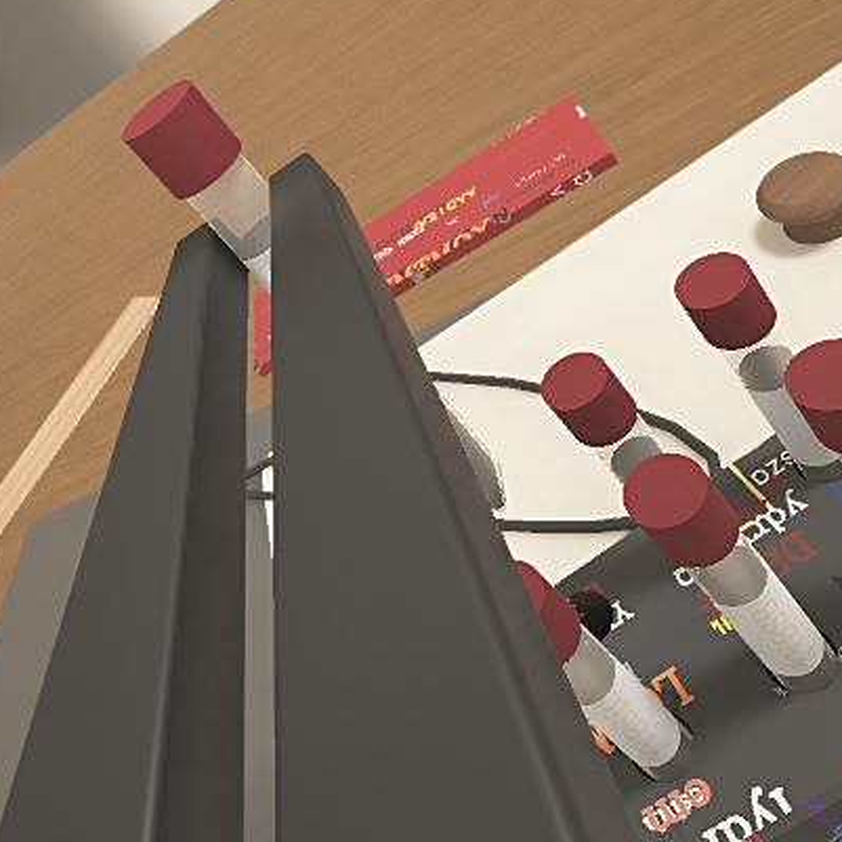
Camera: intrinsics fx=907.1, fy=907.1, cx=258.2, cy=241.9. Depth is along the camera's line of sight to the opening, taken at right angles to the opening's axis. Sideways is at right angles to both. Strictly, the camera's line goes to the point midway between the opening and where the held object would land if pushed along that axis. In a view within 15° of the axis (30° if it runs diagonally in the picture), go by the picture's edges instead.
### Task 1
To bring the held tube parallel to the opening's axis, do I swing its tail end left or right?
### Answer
Left
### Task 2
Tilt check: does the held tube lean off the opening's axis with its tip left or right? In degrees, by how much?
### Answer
Left, 2.3 degrees
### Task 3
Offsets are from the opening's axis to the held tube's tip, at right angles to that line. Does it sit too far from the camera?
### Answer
No.
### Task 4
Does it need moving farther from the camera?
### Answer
Yes.
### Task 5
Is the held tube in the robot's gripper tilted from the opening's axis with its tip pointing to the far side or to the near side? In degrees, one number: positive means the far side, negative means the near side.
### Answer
-1.0
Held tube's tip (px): (500, 507)
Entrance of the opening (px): (585, 618)
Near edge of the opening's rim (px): (604, 638)
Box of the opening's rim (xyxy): [557, 590, 613, 647]
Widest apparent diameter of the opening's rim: 59 px
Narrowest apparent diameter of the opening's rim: 54 px
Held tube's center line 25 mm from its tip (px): (423, 418)
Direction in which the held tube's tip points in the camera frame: [0.60, 0.69, 0.41]
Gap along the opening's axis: 3.90 cm
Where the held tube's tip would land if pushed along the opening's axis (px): (606, 616)
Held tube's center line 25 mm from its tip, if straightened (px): (419, 423)
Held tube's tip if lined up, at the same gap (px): (479, 510)
